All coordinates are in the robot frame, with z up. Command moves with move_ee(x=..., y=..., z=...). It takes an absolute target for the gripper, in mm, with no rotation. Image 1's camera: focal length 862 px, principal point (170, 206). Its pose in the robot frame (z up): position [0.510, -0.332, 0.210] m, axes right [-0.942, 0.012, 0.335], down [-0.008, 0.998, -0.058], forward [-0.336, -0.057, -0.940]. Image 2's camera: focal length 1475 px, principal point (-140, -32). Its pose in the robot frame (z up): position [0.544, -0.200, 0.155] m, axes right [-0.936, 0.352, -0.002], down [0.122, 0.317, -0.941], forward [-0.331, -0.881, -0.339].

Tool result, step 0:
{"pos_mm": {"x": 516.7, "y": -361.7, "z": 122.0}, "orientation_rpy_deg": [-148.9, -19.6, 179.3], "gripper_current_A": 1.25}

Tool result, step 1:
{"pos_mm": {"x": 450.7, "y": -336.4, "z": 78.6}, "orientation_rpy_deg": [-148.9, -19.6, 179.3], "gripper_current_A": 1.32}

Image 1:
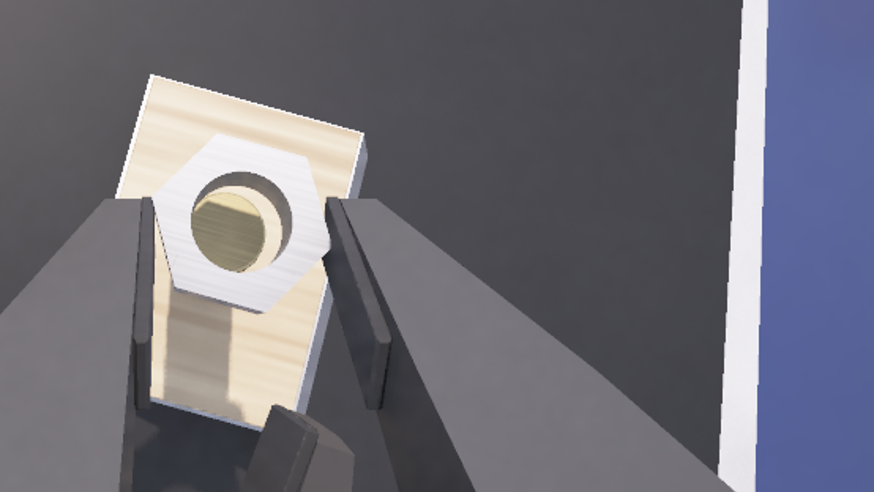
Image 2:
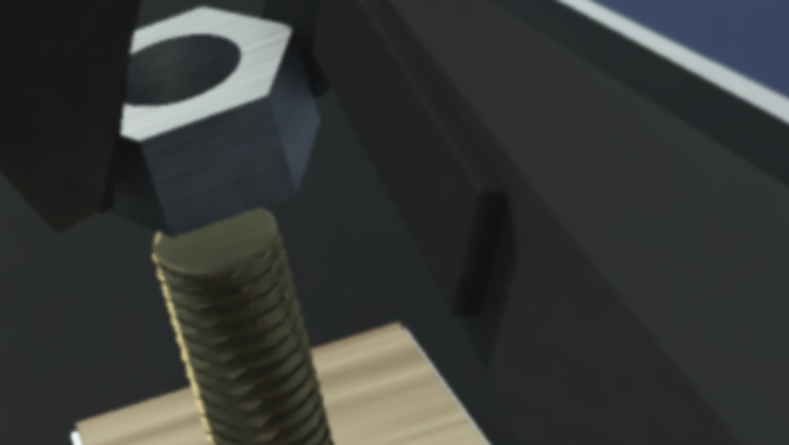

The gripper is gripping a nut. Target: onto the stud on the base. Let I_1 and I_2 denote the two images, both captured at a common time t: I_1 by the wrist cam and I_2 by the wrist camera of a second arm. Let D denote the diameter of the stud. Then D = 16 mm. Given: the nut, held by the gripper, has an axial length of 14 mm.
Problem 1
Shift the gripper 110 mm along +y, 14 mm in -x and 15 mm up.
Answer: move_ee(x=436.7, y=-226.4, z=93.6)
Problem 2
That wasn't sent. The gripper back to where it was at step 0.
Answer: move_ee(x=516.7, y=-361.7, z=122.0)
